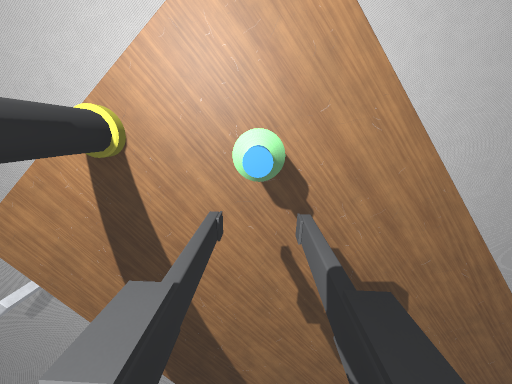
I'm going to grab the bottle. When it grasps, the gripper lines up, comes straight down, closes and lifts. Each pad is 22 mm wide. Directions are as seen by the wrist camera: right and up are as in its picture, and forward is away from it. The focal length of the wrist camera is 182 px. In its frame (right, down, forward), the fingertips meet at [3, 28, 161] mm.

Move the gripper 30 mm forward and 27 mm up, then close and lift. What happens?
The fingers miss it, and close on air.

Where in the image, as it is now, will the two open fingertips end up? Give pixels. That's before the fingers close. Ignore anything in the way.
[228, 191] and [290, 193]

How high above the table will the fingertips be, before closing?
157 mm
